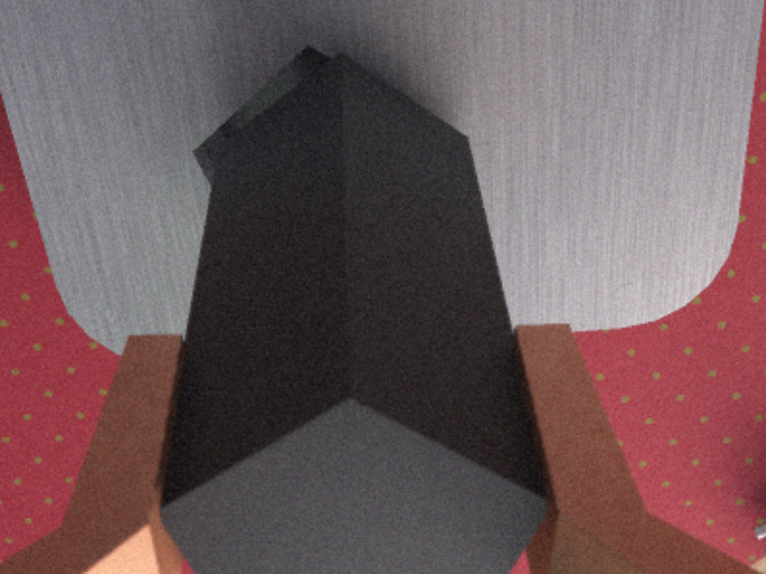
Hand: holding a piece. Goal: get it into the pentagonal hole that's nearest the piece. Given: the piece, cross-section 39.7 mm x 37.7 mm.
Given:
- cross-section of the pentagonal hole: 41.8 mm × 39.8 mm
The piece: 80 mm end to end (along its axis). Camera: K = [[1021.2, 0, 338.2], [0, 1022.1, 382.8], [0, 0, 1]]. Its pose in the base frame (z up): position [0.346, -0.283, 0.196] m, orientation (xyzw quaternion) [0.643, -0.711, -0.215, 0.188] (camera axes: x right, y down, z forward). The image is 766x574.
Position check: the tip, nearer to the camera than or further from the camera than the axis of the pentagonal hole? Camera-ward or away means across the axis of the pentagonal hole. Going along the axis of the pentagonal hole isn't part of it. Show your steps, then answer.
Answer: Tip at [344, 176], pentagonal hole at [323, 179]
Gap along the axis ≈ 2.3 mm
Pushed straight in, it lands at [344, 171]
Its miss has a component of 8.3 px nearer to the camera
Scale that way ≈ 5.74 px/mm
Offset = 8.3 / 5.74 = 1.4 mm
Answer: Nearer
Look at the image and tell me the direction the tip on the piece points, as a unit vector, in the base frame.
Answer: [0.12, 0.00, -0.99]
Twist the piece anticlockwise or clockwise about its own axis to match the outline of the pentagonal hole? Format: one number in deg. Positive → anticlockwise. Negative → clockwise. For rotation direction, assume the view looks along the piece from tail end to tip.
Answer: 4
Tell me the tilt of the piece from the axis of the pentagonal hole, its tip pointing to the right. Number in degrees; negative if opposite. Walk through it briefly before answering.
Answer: Tip at [344, 176]
50 mm back along its center line: [349, 370]
If it were straight, that would be at [342, 331]
The difference has a component of 8.4 px to the right
At about 8.07 px/mm, that's 8.4 / 8.07 = 1.0 mm
Its tail end leans asin(1.0 / 50) = 1° that way, so its tip points to the left
Answer: -1
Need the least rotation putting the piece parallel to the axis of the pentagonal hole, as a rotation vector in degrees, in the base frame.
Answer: [0, 7, 0]
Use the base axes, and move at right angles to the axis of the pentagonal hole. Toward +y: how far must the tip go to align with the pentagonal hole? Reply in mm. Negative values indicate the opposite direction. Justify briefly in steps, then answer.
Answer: Move to the right ≈ -3.4 mm, along [-0.14, -0.99, 0.00]
Move further from the camera ≈ 1.5 mm, along [-0.99, 0.14, 0.00]
y: -3.4 × -0.99 + 1.5 × 0.14 = 3.6 mm
Answer: 3.6
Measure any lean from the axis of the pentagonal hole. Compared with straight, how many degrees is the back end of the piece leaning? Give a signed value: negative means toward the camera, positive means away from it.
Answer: +7°
